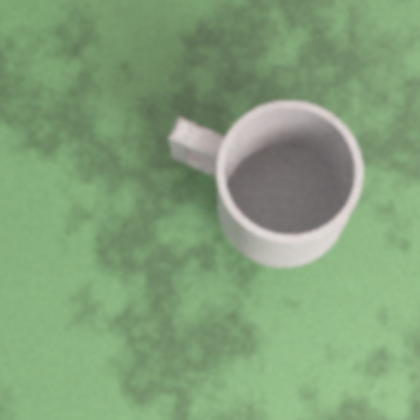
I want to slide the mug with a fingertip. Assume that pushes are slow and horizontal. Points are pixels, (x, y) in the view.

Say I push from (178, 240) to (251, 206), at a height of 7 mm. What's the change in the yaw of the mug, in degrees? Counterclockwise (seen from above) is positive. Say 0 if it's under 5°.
0
